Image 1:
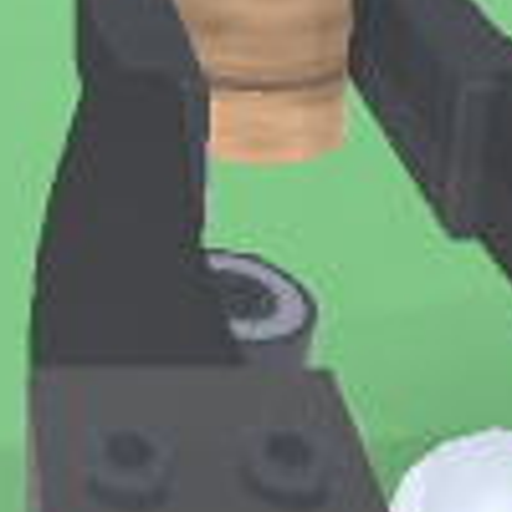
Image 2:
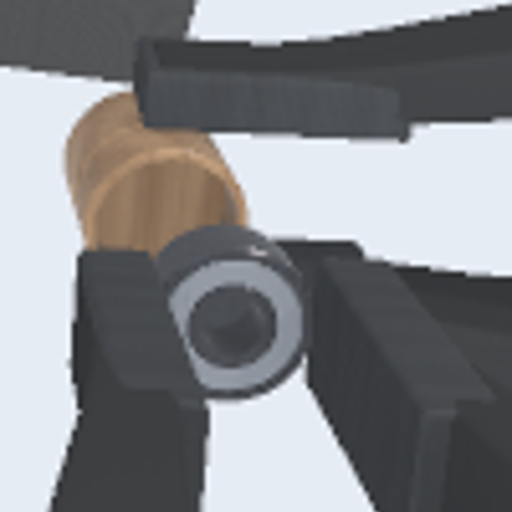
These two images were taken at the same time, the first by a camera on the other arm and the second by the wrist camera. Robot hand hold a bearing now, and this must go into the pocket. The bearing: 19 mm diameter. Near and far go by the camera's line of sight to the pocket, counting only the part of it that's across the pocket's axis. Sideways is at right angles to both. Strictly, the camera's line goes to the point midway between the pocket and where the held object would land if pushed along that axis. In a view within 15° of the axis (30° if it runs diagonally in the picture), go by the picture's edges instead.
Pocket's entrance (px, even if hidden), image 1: [244, 122]
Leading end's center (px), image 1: [234, 294]
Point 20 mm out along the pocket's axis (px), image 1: [237, 278]
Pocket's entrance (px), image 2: [166, 226]
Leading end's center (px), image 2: [219, 298]
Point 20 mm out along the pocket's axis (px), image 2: [198, 302]
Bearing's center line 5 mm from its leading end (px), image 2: [227, 316]
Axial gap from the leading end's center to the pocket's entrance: 20.7 mm
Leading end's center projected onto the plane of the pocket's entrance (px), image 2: [184, 221]
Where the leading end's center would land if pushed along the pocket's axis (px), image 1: [240, 131]

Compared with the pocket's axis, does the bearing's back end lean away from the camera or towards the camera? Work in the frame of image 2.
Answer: Towards

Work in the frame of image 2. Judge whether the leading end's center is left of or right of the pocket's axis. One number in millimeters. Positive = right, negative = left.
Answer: 2.5

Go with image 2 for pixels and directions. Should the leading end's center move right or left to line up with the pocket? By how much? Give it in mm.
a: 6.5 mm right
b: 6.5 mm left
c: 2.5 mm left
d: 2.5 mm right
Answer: c
